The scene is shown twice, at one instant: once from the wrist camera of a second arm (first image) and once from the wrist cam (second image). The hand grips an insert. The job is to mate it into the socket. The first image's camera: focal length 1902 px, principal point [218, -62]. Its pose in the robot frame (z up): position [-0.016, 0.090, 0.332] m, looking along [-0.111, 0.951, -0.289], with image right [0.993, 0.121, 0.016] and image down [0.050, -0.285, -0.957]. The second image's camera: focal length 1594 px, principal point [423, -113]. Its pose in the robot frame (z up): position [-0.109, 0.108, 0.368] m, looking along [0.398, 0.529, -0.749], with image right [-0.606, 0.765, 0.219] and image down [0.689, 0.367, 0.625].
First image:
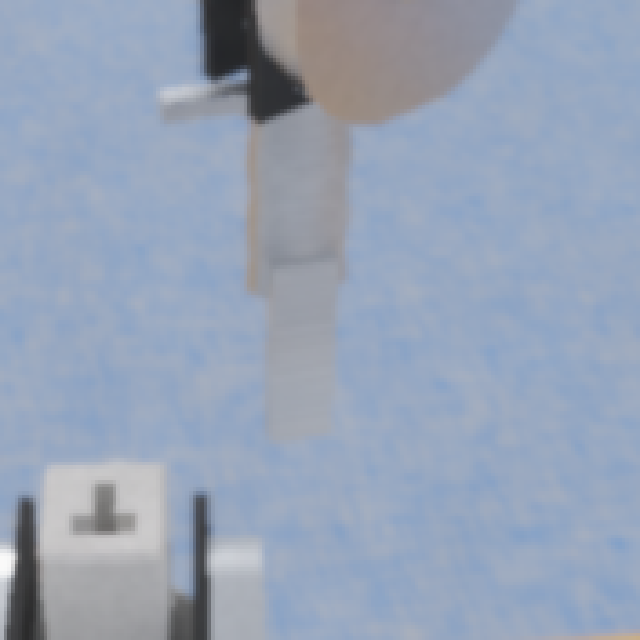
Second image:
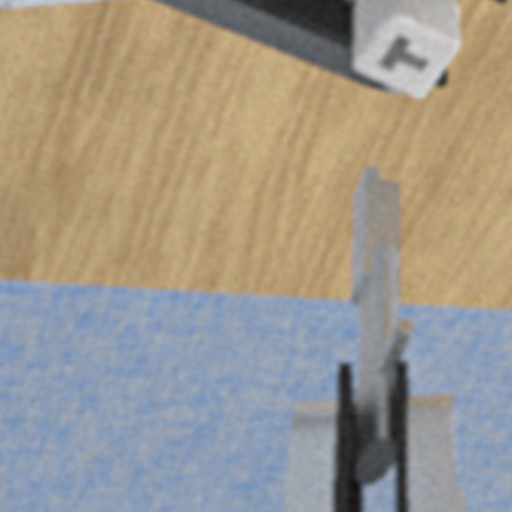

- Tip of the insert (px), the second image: [379, 183]
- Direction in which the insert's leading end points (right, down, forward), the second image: [-0.01, -0.52, 0.85]
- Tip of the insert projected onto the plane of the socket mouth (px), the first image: [293, 458]
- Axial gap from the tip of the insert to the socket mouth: 4 mm
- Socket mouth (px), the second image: [406, 58]
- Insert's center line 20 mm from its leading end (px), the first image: [299, 171]
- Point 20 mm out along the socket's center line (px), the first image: [87, 267]
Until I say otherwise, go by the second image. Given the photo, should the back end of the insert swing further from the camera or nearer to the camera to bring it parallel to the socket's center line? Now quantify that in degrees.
Nearer, 1 degree
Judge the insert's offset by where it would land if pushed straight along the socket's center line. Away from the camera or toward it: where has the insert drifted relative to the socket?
Away from it
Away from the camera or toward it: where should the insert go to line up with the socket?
Toward it
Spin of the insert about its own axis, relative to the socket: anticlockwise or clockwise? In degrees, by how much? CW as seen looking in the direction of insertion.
Anticlockwise, 12 degrees
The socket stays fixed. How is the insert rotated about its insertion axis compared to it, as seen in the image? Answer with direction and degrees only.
counterclockwise 12 degrees
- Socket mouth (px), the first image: [103, 507]
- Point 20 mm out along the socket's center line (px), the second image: [408, 198]
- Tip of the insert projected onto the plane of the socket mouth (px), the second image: [380, 158]
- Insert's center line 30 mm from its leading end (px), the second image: [376, 429]
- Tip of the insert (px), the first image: [293, 417]
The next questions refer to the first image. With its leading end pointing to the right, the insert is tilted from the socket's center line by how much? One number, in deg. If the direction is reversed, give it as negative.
-1
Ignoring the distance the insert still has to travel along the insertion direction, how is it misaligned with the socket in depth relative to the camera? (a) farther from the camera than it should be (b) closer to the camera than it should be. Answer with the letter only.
a
